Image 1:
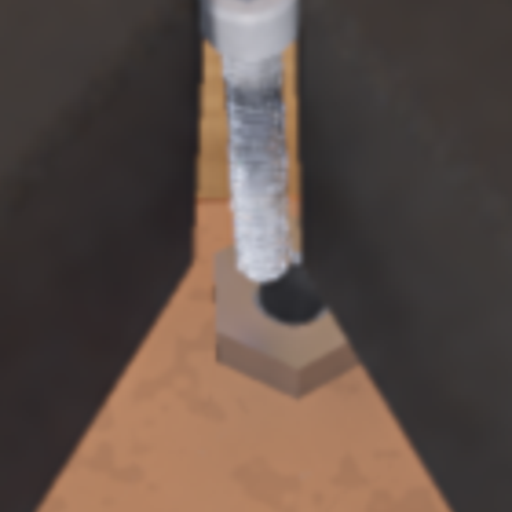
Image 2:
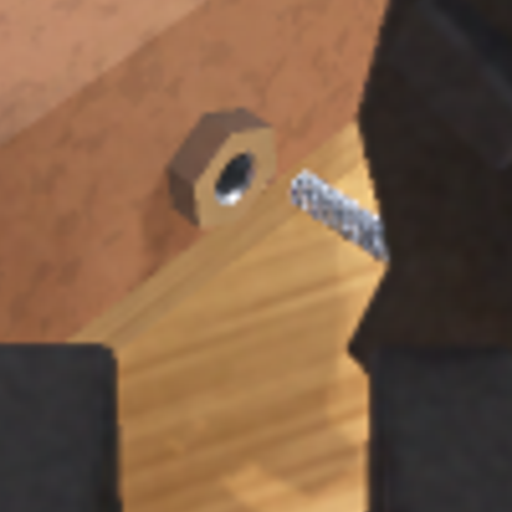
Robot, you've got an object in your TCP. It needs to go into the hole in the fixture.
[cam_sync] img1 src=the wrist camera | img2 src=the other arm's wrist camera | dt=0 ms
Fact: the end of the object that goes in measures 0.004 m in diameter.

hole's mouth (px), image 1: [293, 289]
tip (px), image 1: [263, 259]
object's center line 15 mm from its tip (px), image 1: [256, 136]
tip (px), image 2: [299, 186]
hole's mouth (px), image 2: [236, 178]
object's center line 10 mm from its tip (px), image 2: [367, 231]
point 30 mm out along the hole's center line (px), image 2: [434, 320]
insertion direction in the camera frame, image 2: [-0.69, -0.57, 0.45]
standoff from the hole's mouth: 7.8 mm
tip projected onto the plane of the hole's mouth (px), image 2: [250, 152]
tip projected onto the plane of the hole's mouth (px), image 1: [263, 315]
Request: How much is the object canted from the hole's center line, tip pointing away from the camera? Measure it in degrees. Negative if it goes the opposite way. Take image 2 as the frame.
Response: -1
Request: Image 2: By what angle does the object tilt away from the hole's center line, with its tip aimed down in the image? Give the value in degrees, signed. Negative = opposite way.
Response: 2
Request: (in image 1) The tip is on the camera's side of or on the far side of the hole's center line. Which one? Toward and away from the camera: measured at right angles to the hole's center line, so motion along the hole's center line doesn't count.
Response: camera's side
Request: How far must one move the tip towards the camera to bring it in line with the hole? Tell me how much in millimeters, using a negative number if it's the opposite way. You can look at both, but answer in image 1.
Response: -2.4
